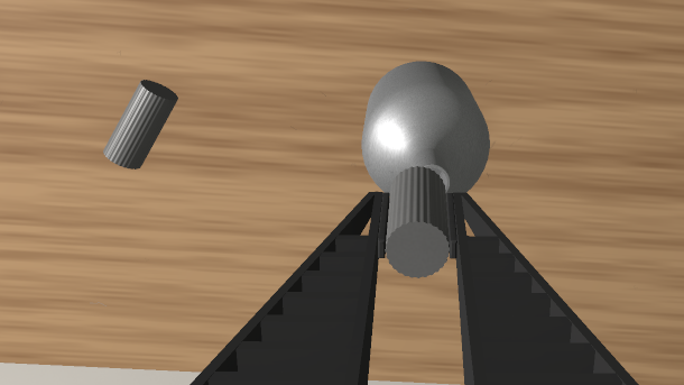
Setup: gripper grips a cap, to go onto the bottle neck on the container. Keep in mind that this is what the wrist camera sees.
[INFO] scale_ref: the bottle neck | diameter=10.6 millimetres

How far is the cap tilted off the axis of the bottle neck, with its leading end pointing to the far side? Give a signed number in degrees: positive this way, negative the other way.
-8

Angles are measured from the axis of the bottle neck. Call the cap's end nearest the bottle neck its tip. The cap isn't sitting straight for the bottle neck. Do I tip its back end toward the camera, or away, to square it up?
Toward

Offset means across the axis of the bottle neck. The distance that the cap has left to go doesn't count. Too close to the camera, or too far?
Too close.

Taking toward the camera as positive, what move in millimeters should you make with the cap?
-0.9 mm

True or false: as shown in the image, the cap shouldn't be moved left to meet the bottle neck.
True

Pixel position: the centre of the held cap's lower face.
(418, 191)

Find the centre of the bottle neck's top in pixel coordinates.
(432, 182)

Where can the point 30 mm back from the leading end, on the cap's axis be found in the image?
(417, 247)

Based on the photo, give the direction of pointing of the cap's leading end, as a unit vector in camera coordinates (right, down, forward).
[-0.01, -0.32, 0.95]

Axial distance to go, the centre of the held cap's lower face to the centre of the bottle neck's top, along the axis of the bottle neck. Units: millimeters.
8.9 mm

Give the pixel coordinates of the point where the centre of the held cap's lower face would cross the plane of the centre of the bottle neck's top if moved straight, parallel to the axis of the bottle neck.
(417, 181)
